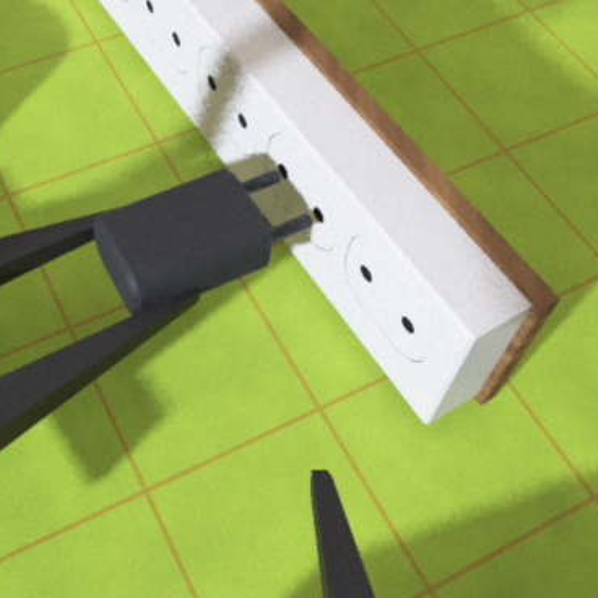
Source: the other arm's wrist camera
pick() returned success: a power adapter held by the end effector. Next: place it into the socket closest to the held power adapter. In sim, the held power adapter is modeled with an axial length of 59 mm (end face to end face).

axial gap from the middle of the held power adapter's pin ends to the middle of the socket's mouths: 2.7 mm
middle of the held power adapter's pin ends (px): x=293, y=197

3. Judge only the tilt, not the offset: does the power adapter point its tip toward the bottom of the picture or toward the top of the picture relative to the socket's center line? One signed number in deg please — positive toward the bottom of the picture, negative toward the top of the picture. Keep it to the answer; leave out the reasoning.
+3

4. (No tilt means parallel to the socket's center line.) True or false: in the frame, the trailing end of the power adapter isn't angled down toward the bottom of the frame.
True

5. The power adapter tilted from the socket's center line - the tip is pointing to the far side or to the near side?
near side

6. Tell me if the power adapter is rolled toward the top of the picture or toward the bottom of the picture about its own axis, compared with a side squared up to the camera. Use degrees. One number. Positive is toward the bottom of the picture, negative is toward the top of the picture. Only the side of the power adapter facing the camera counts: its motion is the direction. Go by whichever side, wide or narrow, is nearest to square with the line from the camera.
-32
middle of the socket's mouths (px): x=300, y=192
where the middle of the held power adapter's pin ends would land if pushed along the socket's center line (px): x=300, y=193
